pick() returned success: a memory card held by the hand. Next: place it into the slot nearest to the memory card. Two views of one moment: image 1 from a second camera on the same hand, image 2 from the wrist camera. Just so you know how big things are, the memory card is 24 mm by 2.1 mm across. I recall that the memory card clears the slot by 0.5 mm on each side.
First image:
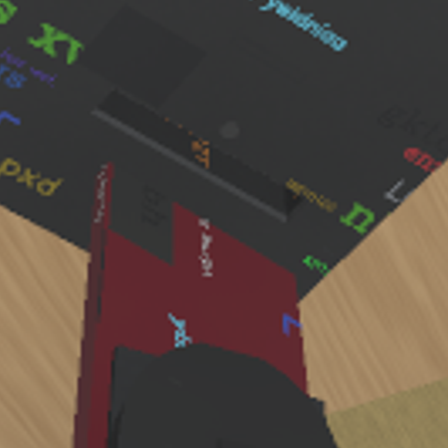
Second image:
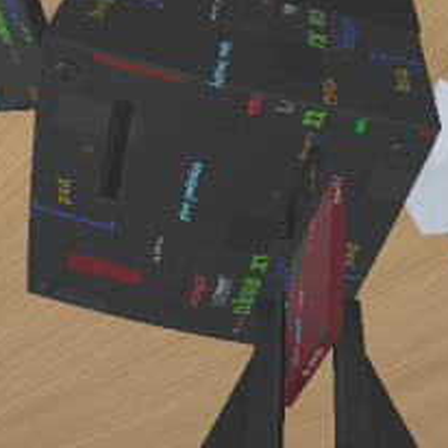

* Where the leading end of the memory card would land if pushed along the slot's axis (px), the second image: [317, 196]
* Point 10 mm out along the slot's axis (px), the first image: [202, 234]
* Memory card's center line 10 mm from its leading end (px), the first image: [199, 307]
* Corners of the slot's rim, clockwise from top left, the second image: [313, 147], [330, 151], [293, 242], [277, 239]
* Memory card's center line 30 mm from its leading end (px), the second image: [308, 361]
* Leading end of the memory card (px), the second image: [317, 221]
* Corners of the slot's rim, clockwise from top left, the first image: [113, 92], [304, 201], [286, 219], [96, 111]
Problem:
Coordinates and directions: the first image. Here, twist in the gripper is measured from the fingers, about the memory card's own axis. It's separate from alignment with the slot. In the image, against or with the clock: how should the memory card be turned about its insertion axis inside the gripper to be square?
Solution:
against the clock
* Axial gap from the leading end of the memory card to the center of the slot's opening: 0.0064 m
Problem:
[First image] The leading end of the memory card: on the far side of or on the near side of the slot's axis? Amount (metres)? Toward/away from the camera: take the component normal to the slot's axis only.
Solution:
Far side, 0.0026 m
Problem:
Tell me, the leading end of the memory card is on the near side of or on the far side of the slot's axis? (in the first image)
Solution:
Far side
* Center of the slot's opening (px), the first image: [202, 157]
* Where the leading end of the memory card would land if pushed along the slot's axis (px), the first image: [197, 176]
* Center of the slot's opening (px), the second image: [302, 198]
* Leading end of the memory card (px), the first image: [197, 224]
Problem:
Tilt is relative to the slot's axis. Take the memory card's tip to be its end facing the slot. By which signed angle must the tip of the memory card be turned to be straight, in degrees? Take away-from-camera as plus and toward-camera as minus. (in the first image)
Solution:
-2.8°
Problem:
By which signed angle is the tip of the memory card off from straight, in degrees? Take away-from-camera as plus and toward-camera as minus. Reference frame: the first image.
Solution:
+2.8°
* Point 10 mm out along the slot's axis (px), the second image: [302, 237]
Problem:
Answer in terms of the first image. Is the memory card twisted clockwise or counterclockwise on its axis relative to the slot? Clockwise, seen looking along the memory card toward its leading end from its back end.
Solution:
Clockwise
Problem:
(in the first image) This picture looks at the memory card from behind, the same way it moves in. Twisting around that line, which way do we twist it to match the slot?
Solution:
Counterclockwise.
